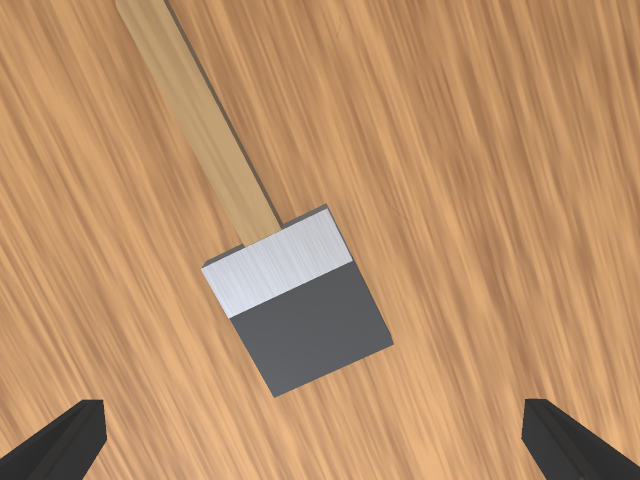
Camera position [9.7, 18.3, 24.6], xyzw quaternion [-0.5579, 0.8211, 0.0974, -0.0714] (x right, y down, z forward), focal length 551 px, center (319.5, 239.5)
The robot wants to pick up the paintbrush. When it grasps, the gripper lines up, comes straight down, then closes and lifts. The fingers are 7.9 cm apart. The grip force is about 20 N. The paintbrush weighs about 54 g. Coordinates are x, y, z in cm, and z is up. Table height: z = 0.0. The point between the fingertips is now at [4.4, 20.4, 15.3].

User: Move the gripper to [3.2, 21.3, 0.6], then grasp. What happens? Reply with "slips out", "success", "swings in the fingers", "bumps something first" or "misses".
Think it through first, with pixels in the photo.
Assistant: Open fingertips: [220, 267] and [393, 267]
Their height above the table: 0.6 cm
Way in: a finger hits the paintbrush at [216, 262].
Answer: bumps something first

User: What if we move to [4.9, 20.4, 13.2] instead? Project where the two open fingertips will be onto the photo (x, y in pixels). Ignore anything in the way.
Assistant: [129, 346] and [481, 345]

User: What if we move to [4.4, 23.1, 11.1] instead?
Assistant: [72, 366] and [369, 365]

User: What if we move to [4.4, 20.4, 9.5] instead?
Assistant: [178, 309] and [450, 309]
